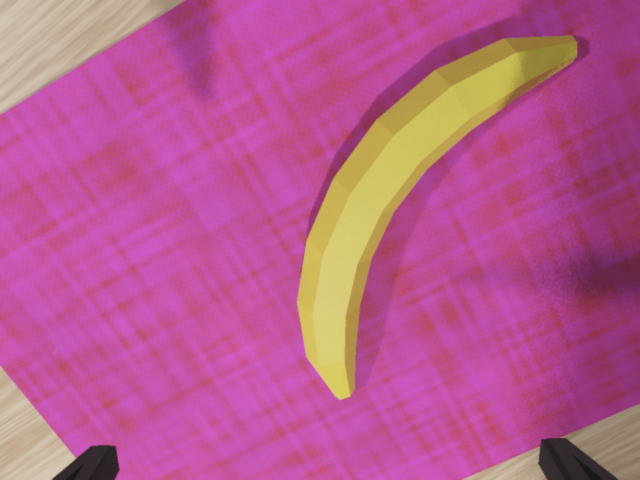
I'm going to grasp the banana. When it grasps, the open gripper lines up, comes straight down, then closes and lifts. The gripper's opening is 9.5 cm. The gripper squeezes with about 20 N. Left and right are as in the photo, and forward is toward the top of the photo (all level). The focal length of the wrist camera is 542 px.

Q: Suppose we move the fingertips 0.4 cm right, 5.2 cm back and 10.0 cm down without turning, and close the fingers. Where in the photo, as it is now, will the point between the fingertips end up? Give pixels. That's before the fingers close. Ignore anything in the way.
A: (333, 398)

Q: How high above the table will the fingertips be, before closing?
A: 1.0 cm

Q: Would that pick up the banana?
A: No
